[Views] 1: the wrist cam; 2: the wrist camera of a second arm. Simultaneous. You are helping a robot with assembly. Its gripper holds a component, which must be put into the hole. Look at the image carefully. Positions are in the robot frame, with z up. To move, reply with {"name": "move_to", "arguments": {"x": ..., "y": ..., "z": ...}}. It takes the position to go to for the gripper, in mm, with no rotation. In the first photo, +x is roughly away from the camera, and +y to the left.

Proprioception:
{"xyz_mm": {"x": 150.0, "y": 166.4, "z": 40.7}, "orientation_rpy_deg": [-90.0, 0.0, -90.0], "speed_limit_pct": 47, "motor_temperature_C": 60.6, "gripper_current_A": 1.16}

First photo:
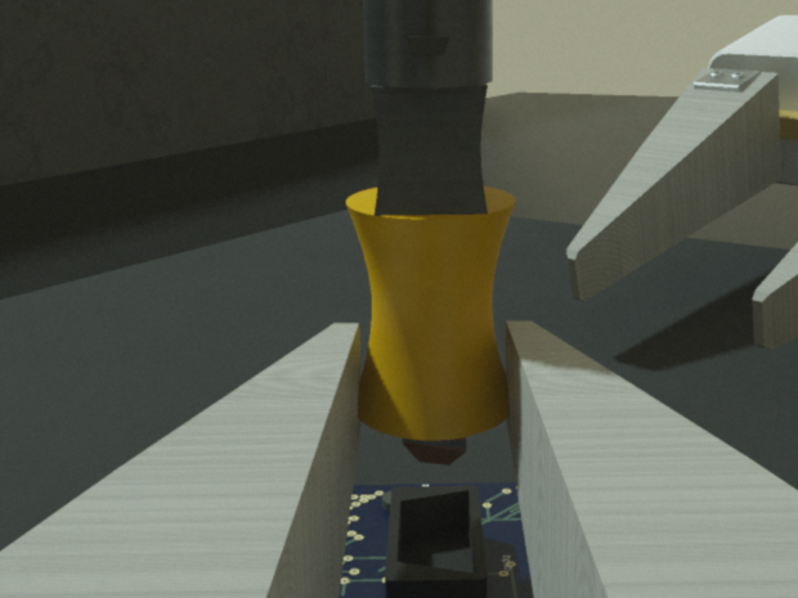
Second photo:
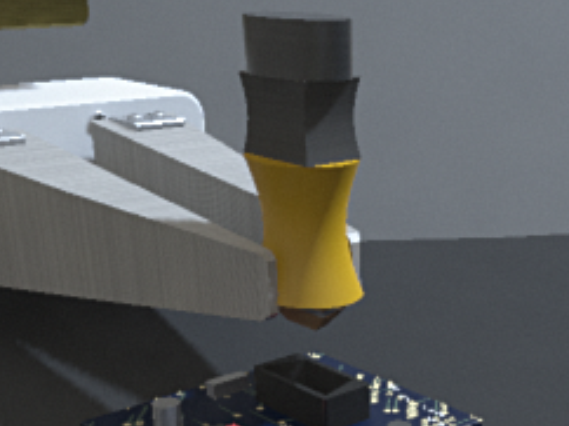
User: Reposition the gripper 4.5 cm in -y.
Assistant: {"name": "move_to", "arguments": {"x": 150.0, "y": 121.4, "z": 40.7}}
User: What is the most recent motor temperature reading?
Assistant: 60.6 C
